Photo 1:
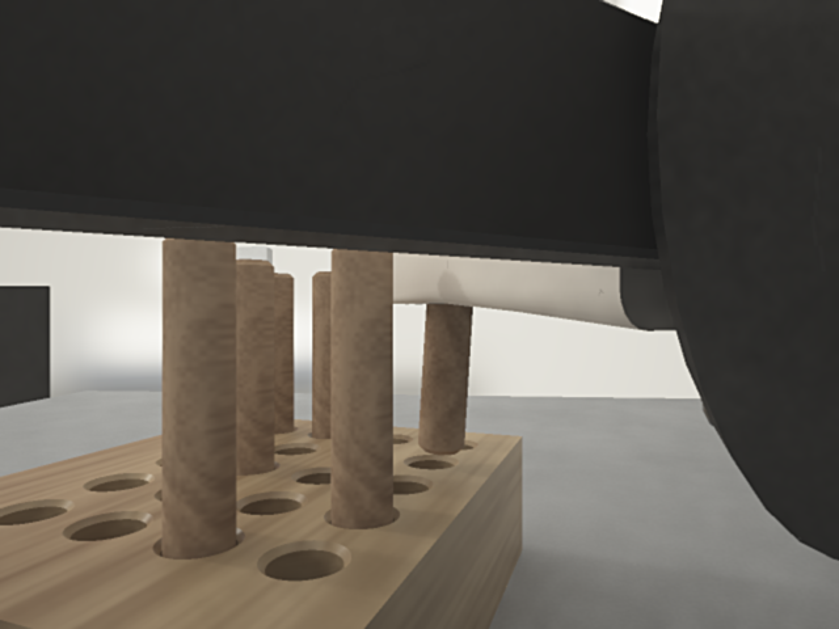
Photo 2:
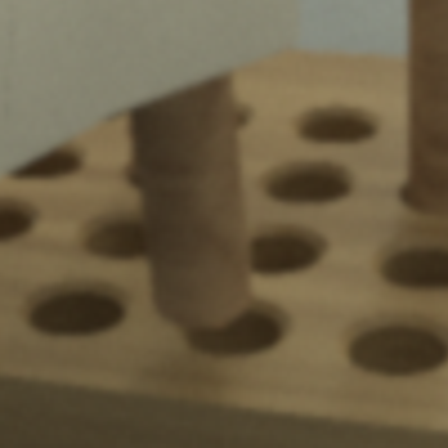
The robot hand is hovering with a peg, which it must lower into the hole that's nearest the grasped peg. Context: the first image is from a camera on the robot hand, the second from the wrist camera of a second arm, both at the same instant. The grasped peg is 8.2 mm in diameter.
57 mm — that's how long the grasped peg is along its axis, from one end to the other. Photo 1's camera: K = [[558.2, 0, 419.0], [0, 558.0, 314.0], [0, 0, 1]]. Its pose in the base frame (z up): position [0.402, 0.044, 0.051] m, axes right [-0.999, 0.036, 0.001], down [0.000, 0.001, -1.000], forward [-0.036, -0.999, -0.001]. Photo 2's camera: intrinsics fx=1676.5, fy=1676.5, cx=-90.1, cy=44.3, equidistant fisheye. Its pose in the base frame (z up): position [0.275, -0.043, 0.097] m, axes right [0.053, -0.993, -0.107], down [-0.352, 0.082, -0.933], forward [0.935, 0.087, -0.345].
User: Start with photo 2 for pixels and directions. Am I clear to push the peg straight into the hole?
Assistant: Not yet. Swing the peg's top 3° right and 3° away from the camera, pivoting on its tip. Move the peg 2.4 mm right and 1.8 mm away from the camera. Then push it straight in.
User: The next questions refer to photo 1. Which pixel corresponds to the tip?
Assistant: [440, 450]
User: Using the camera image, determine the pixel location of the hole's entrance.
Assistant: [431, 461]
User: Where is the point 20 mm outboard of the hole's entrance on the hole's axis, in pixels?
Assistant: [431, 350]
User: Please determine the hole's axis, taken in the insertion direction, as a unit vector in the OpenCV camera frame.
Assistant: [0.00, 1.00, 0.00]
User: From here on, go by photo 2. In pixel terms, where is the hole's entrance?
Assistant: [233, 325]
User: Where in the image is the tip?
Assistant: [203, 309]
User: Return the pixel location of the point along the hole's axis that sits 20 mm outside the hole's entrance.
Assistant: [226, 107]
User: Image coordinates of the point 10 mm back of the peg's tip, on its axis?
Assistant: [193, 205]
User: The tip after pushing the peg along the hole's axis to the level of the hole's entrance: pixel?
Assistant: [204, 337]
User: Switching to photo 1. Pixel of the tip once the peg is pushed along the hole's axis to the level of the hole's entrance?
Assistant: [440, 465]
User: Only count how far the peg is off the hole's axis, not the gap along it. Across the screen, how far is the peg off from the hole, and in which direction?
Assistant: 1.7 mm to the right
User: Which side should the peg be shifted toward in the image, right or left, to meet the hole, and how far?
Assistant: Left, 1.7 mm
